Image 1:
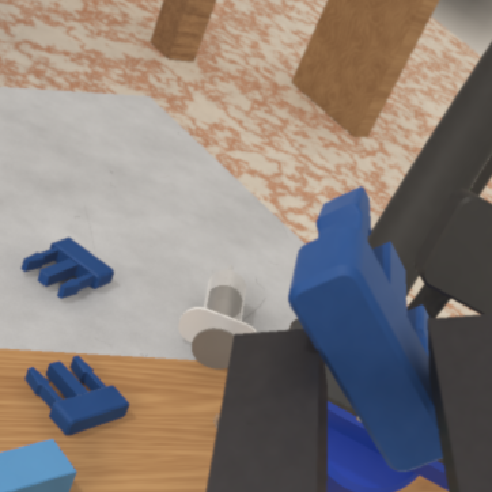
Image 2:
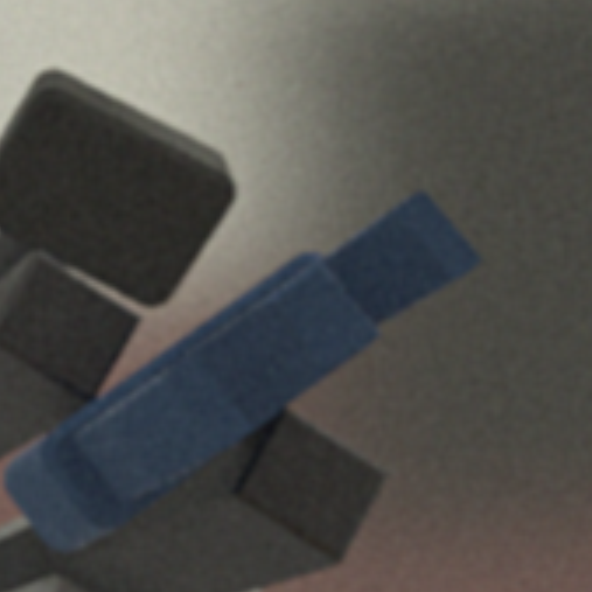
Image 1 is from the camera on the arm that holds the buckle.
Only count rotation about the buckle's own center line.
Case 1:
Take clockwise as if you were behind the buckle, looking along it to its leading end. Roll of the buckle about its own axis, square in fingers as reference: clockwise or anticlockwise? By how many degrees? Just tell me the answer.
Anticlockwise, 22°

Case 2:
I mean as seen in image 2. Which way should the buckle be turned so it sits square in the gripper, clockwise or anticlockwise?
Anticlockwise

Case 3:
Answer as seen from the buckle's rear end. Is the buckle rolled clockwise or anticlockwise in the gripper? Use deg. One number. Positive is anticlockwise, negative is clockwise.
22

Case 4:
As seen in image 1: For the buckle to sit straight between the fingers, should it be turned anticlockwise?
No
